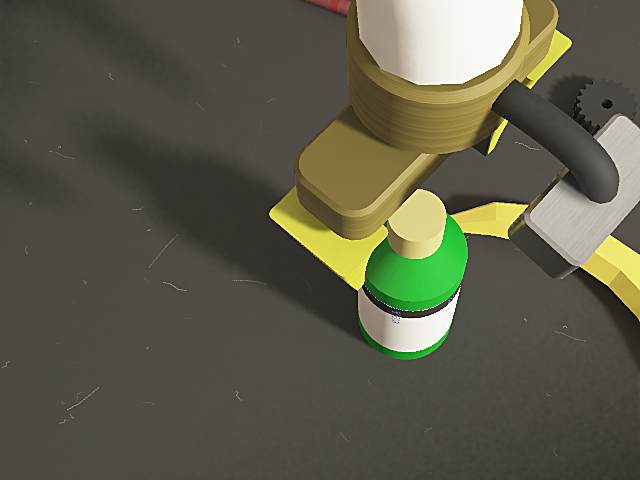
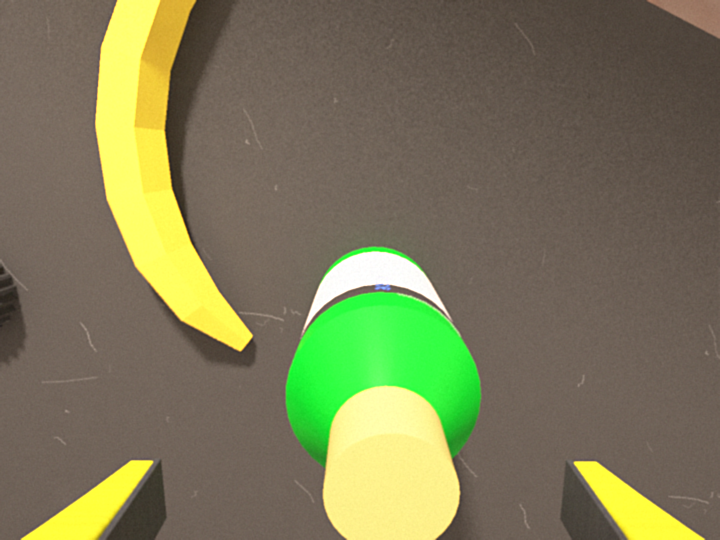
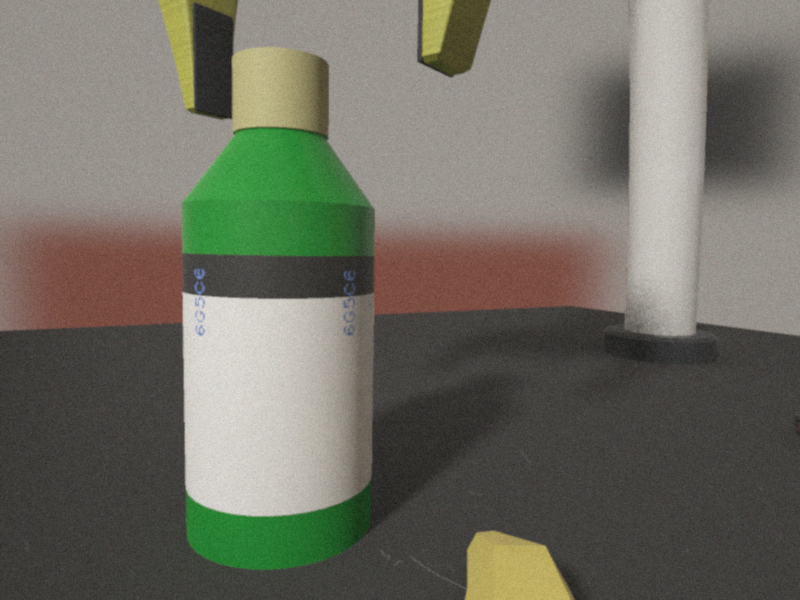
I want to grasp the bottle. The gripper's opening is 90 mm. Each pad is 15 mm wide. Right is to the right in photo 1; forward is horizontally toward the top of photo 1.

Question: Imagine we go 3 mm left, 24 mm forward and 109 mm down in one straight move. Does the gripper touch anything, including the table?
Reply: Yes.
